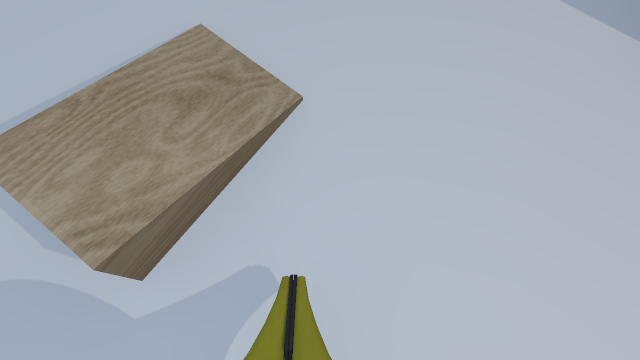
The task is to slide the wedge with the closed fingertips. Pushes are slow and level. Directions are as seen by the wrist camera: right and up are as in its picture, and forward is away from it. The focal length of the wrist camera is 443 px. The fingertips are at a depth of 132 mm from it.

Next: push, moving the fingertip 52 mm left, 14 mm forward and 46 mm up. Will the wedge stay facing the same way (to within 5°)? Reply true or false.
false

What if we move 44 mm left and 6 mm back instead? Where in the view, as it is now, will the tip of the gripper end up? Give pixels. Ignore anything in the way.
(137, 289)

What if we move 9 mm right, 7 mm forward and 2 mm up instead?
(323, 273)
